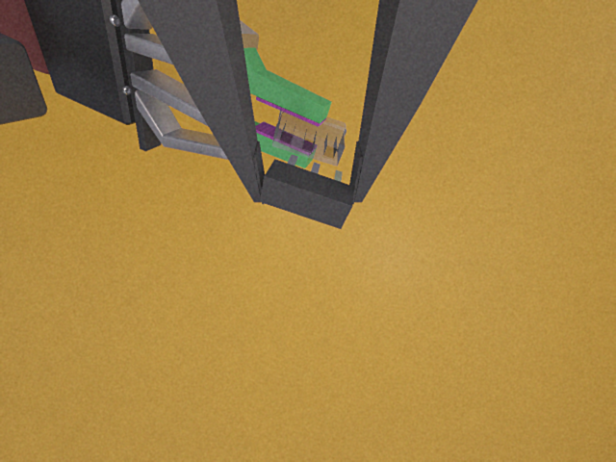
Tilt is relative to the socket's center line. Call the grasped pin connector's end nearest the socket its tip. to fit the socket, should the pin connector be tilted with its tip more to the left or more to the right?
left
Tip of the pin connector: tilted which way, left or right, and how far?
5° to the right
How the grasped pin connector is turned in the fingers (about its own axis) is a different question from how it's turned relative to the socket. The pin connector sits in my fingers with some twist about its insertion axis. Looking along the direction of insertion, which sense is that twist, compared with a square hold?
Clockwise
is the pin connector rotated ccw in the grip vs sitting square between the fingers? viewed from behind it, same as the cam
no
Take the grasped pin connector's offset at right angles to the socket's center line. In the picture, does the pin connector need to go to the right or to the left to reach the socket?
It needs to go to the left.
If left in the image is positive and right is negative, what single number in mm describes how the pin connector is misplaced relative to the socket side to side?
-5.4 mm
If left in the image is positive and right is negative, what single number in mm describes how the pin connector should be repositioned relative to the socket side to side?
+5.4 mm
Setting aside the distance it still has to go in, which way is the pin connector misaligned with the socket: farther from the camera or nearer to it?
Farther
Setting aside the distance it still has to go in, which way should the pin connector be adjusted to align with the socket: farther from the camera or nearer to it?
Nearer
